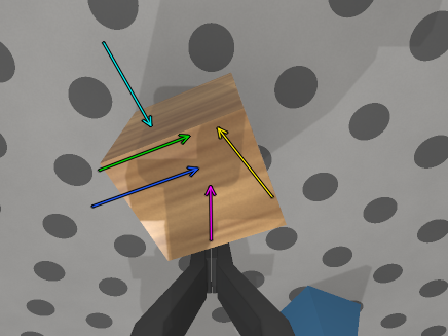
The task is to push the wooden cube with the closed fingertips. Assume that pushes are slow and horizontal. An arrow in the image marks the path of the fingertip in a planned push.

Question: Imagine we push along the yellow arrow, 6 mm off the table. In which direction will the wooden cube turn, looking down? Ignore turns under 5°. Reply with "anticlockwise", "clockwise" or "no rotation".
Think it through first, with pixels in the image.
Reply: The push goes from (272, 197) to (218, 128).
In the image, it goes mostly up.
The center of mass is at (201, 161). Projected to the push's height, it's at (202, 142).
The push's line passes right of the center of mass.
Pushing up, right of the center of mass, turns it counterclockwise.
Answer: anticlockwise
